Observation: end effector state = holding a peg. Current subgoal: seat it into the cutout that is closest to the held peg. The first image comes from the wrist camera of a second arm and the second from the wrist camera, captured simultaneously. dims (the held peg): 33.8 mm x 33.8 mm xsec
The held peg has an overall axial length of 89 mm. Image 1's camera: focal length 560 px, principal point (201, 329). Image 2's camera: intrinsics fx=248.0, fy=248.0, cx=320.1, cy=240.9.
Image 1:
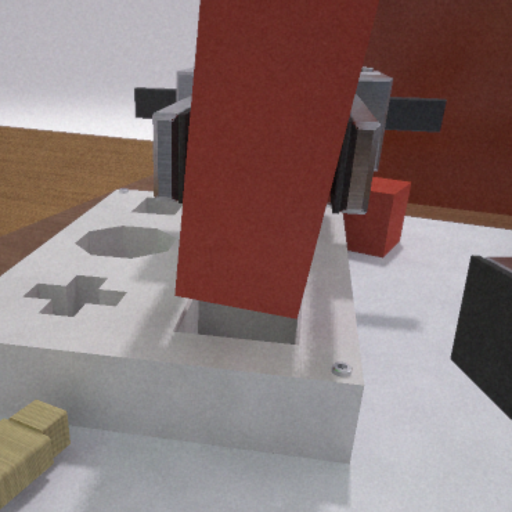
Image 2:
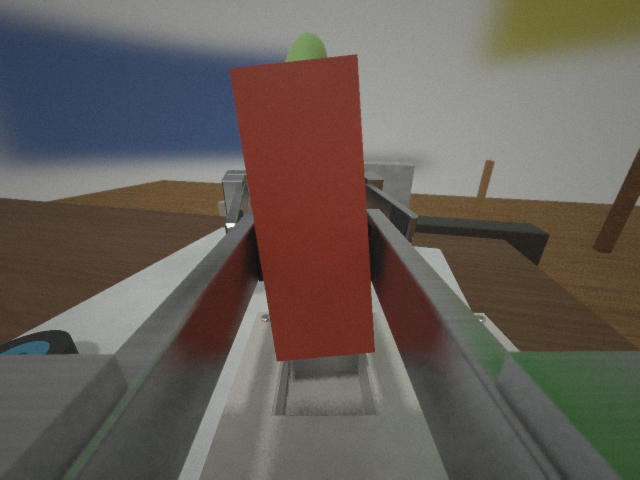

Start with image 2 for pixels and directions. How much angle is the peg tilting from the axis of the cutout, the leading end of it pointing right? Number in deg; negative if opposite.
7
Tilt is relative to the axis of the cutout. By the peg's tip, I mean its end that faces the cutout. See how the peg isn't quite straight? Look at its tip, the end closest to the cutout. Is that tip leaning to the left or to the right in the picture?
Right
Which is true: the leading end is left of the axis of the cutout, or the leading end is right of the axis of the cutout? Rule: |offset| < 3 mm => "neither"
neither
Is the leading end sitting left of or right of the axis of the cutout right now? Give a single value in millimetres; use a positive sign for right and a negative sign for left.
-0.4
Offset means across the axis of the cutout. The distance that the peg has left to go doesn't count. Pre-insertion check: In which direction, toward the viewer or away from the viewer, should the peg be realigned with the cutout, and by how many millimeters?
Toward the viewer, 6.6 mm
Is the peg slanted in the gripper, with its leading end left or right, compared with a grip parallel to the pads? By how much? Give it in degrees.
6° right
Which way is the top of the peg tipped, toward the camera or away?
away
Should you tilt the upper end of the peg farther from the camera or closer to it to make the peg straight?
closer
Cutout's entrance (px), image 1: (242, 311)
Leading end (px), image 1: (243, 275)
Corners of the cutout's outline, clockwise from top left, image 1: (198, 284), (300, 294), (296, 343), (176, 330)
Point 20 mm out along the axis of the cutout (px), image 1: (246, 251)
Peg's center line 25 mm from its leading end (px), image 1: (256, 196)
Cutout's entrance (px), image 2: (324, 369)
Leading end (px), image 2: (324, 328)
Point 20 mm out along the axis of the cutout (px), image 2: (325, 330)
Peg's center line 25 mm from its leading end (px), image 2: (318, 271)
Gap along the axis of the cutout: 14.8 mm
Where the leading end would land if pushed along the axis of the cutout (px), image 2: (323, 356)
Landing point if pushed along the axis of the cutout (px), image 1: (240, 320)
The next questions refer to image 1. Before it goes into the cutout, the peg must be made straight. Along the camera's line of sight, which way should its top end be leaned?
Away from the camera
